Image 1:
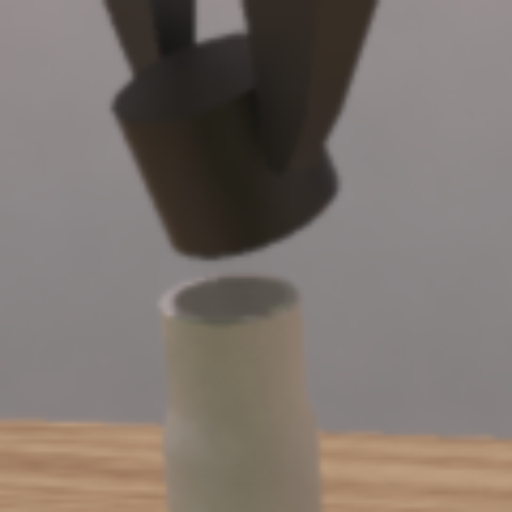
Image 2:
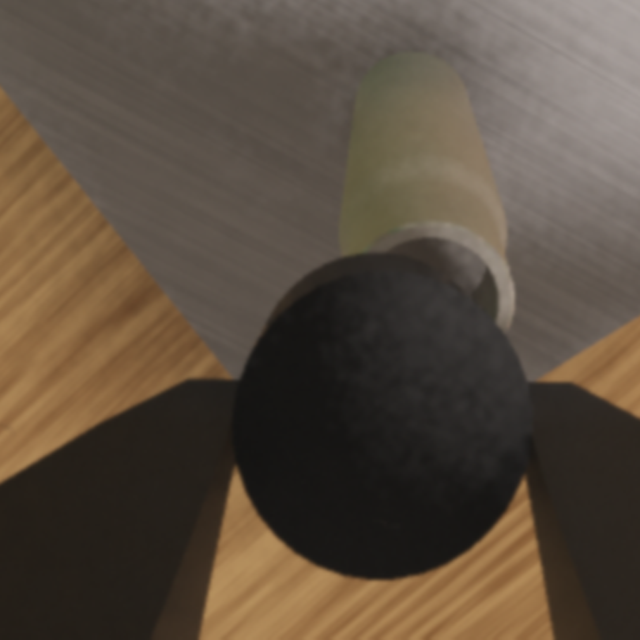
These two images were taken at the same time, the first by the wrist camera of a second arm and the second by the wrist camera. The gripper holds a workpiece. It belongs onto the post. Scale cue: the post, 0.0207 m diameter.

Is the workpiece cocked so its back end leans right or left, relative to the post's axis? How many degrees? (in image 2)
3° right

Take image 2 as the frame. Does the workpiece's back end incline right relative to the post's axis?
Yes

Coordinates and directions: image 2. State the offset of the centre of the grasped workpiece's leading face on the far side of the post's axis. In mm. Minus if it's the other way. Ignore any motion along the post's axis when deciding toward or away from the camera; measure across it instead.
1

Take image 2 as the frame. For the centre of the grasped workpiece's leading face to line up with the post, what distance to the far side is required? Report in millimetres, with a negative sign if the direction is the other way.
-1

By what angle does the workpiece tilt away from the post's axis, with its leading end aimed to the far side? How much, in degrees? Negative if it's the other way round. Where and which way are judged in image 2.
18

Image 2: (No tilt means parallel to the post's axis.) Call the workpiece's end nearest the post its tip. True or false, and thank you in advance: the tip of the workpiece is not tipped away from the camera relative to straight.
False
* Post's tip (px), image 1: (230, 296)
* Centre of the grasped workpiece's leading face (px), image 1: (254, 210)
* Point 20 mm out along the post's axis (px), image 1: (221, 167)
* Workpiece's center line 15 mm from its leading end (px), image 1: (217, 119)
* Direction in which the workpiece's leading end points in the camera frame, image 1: [0.31, 0.81, 0.49]
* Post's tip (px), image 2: (429, 303)
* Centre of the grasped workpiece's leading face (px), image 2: (375, 374)
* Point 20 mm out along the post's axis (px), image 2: (436, 388)
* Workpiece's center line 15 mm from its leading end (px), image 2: (380, 405)
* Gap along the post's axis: 15 mm
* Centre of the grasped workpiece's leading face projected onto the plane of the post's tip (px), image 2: (376, 313)
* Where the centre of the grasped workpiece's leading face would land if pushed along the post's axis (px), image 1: (261, 306)

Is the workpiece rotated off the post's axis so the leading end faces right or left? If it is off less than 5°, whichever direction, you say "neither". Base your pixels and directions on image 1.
Right

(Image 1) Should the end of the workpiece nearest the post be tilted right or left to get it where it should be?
left
